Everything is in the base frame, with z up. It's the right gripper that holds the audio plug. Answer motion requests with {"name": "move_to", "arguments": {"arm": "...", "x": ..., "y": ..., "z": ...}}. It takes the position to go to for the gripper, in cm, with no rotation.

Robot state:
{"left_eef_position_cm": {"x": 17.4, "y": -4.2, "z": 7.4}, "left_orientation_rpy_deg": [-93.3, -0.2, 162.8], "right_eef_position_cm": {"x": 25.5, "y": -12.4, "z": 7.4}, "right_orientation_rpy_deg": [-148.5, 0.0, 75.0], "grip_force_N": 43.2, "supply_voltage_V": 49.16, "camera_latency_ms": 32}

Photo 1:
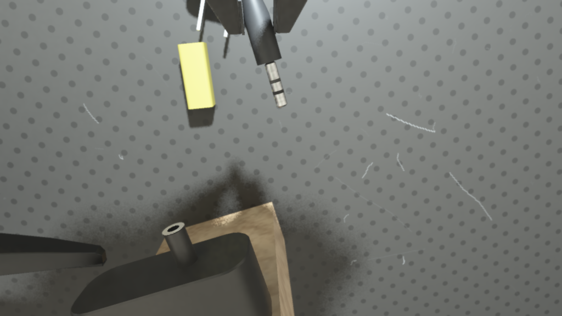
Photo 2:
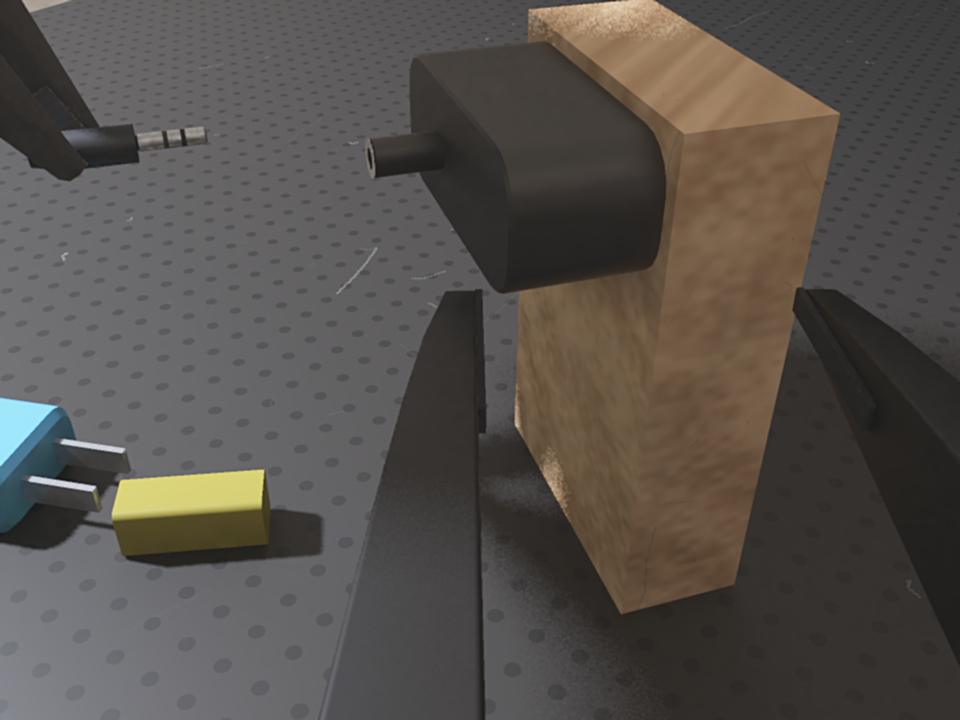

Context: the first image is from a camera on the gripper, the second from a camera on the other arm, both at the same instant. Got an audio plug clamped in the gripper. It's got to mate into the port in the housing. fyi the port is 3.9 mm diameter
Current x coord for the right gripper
25.5
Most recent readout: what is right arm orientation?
[-148.5, 0.0, 75.0]
